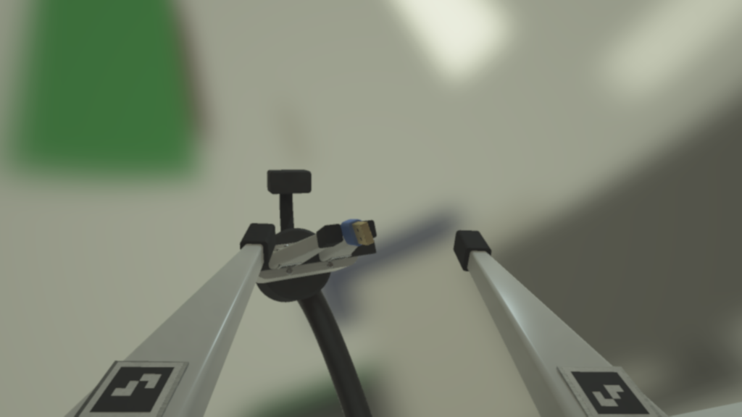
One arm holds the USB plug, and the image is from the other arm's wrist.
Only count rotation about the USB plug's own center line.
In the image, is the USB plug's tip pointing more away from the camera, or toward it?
toward
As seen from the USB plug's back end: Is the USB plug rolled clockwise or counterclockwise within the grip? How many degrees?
clockwise, 15.7 degrees
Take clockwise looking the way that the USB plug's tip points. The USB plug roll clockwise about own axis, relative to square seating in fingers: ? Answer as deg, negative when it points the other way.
15.7
